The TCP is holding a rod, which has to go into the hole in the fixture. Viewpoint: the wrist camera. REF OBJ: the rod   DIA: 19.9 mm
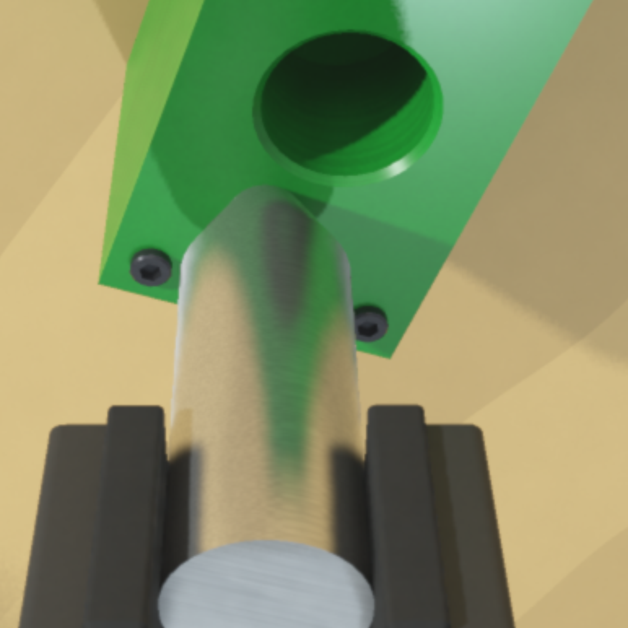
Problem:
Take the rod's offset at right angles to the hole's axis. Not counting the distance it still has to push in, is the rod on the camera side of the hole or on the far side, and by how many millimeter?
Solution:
On the far side, 15 mm.
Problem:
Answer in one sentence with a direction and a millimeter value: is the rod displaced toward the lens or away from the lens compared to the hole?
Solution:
It is displaced 15 mm away from the lens.
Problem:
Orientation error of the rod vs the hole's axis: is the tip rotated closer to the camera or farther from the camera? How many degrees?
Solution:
0°
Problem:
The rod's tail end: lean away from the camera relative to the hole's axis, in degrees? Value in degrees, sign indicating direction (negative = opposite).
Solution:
0
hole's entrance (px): [347, 111]
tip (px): [265, 213]
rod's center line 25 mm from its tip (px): [265, 356]
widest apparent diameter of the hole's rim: 175 px
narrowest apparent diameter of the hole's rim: 143 px
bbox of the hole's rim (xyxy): [260, 37, 435, 180]
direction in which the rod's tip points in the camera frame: [0.01, -0.62, 0.78]
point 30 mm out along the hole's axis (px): [361, 282]
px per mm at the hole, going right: 8.6
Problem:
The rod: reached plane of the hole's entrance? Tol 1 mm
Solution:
yes
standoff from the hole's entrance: 0 mm
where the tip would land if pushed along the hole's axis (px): [265, 212]
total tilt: 0°
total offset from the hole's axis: 18 mm
